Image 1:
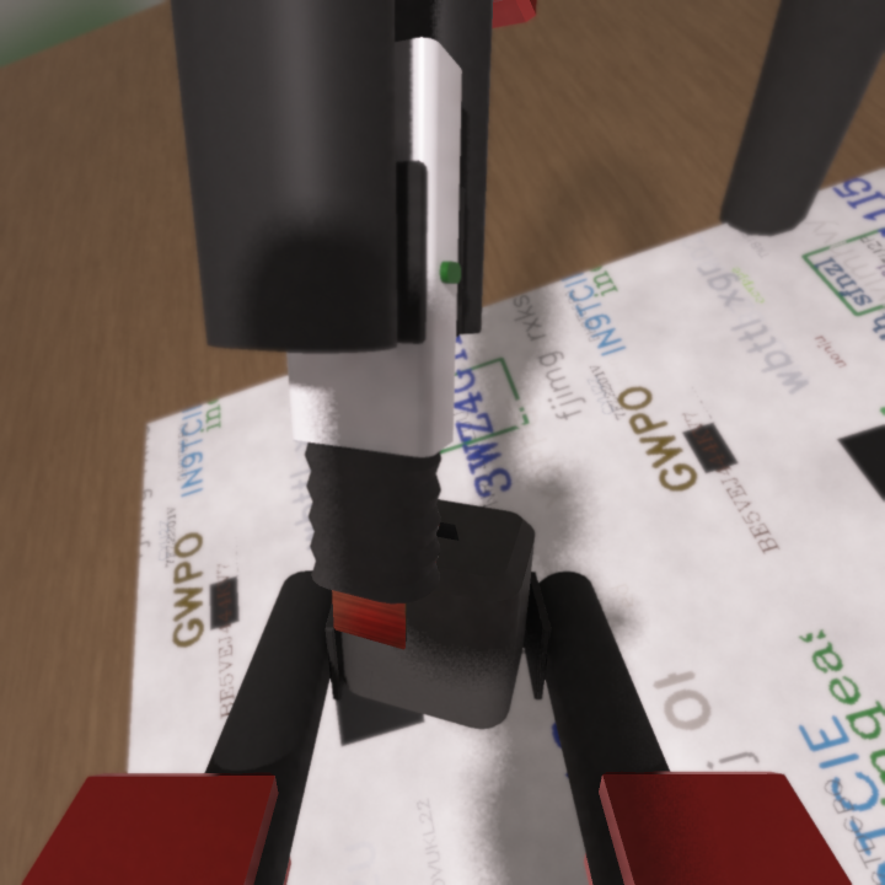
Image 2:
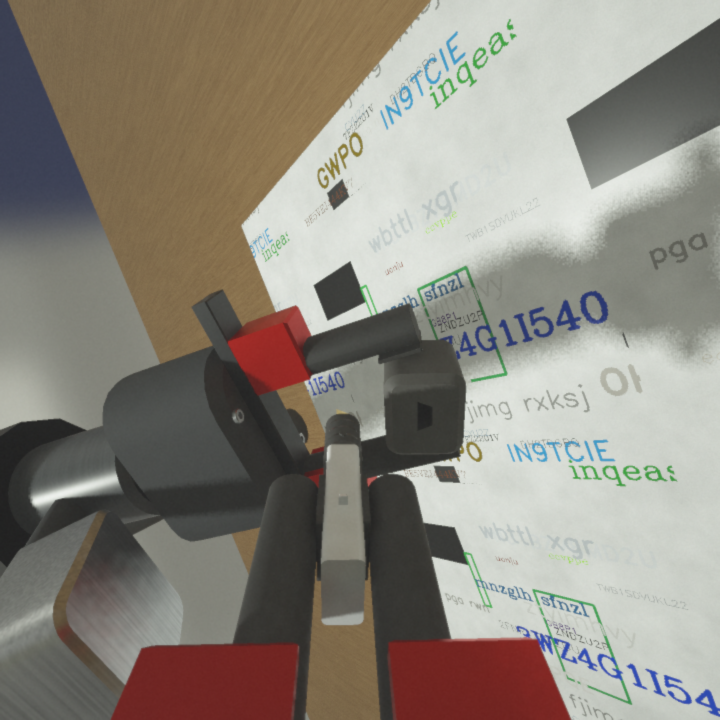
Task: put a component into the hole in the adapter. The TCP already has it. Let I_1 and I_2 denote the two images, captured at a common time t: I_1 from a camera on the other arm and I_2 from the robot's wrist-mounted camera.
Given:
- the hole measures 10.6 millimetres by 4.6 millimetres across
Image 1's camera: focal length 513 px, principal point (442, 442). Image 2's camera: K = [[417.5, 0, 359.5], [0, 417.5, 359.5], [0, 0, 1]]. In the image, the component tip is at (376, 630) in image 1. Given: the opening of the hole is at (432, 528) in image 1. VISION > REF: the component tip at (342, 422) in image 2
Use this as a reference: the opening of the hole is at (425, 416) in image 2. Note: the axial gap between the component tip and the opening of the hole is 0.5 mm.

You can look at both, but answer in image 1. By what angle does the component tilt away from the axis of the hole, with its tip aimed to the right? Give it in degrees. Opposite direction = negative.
0

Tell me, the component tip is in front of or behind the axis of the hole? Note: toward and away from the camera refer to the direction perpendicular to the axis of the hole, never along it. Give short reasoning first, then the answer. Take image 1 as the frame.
Image 1: tip at (376, 630), hole at (432, 528)
Image 2: tip at (342, 422), hole at (425, 416)
Let g be the gap along the axis, d the offset away from image 1's camera, and s the offset to the right in image 1
s ≈ -7.9 mm
In image 1 it looks -12.6 mm out along the axis: 0.85 g + 0.52 d + 0.03 s = -12.6
In image 2 it looks -25.6 mm across the axis (right is positive): 0.97 d + 0.24 s = -25.6
Solving: g = 0.4 mm, d = -24.4 mm
Answer: In front

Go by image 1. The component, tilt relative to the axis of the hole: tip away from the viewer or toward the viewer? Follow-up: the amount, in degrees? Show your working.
If it were straight, the component would be seen about 48° from end-on
It's seen about 54° from end-on
Its rear end leans 54 - 48 = 6° away from the viewer, so its tip points toward the viewer
Answer: Toward, 6°

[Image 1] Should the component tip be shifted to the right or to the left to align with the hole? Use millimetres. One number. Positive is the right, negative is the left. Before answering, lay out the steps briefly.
Tip at (376, 630), hole at (432, 528)
Gap along the axis ≈ 0.5 mm
Pushed straight in, it lands at (377, 633)
Its miss has a component of 54.3 px to the left
Scale that way ≈ 6.86 px/mm
Offset = 54.3 / 6.86 = 7.9 mm
Answer: +7.9

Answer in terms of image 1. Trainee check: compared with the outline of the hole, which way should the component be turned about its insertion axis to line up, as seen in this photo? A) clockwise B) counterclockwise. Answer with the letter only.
B

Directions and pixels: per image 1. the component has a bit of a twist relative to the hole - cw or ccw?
cw

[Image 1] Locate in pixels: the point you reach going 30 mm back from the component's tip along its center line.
(371, 389)

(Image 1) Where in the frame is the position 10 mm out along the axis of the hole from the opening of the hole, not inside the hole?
(433, 474)

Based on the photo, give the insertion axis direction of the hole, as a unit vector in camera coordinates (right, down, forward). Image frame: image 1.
[-0.02, 0.93, 0.38]

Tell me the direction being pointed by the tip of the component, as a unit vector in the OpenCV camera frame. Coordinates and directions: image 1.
[-0.02, 0.96, 0.27]

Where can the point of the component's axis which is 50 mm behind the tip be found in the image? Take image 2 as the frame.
(342, 551)

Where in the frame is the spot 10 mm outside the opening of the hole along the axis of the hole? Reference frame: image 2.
(427, 435)

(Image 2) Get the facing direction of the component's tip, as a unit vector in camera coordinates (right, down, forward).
[-0.04, -0.39, 0.92]

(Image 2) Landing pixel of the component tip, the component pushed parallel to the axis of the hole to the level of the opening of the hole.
(342, 421)

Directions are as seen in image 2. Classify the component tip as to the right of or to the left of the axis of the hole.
Left

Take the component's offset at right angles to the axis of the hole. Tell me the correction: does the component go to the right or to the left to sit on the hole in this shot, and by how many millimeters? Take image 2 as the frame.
To the right, 25.5 millimeters

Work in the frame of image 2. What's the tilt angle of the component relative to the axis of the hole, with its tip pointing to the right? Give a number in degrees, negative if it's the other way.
-6

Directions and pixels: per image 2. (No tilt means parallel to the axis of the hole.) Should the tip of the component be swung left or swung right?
It should be swung right.
